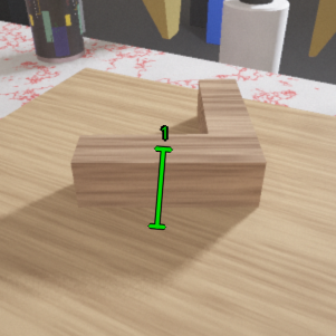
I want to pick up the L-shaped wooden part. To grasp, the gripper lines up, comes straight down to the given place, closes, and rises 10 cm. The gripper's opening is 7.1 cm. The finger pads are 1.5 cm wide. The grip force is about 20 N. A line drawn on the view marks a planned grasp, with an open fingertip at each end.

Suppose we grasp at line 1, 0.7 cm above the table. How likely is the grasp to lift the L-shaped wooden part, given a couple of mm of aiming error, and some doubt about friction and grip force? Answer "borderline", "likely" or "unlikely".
likely
